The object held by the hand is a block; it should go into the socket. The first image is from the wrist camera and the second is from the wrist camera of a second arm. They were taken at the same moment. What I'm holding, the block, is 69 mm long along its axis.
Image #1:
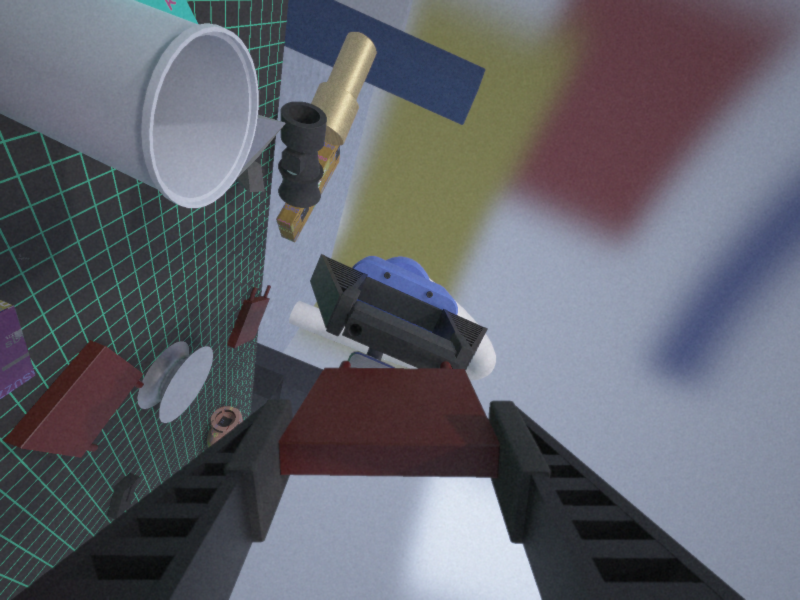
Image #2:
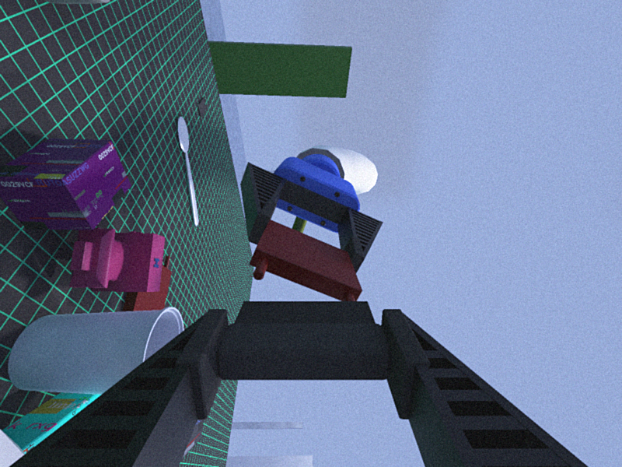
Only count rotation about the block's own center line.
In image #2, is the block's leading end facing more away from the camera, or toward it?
Toward
